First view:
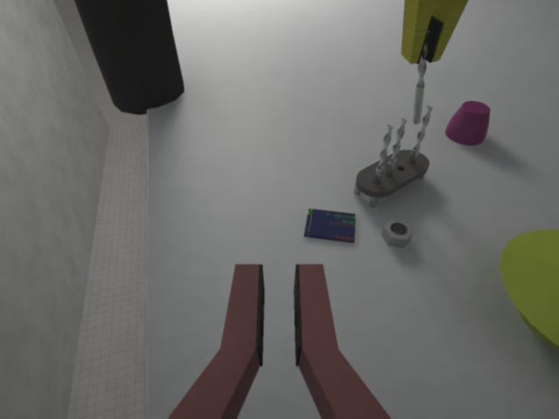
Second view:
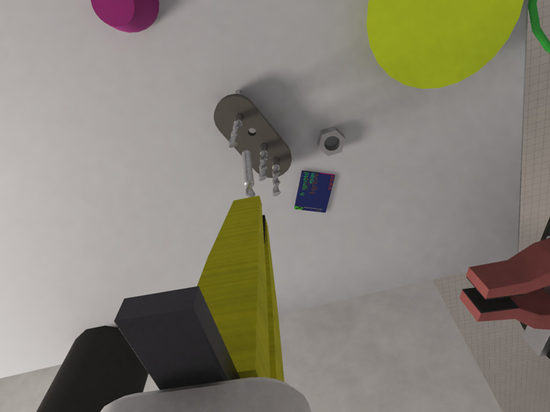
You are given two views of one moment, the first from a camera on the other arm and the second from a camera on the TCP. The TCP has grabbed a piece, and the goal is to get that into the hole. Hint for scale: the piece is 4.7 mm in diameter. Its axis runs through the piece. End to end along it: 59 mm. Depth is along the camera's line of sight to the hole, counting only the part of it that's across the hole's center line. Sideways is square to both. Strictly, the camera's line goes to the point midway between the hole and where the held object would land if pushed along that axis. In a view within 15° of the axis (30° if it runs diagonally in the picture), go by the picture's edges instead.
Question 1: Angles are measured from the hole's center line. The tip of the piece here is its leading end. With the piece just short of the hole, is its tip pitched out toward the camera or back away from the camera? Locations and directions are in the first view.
Back away from the camera
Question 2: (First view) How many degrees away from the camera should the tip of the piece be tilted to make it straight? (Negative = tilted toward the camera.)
-10°
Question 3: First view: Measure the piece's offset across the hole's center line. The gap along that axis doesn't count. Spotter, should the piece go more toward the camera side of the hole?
Yes
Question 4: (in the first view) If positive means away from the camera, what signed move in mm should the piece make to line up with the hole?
-2 mm
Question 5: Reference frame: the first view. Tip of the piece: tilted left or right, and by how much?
Right by 9°
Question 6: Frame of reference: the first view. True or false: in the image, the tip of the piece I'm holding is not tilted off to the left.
True
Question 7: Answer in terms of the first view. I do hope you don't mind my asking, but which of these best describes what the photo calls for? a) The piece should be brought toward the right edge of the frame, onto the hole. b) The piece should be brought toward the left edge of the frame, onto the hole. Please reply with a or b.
b
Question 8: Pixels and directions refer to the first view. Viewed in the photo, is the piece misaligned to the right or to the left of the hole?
Right
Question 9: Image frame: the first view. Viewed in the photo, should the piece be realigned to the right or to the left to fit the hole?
Left
